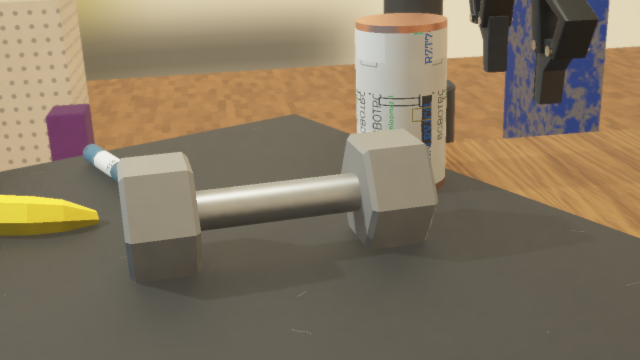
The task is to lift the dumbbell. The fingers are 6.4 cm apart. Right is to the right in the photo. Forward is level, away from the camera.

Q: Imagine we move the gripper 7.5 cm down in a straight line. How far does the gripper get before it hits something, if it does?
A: All the way
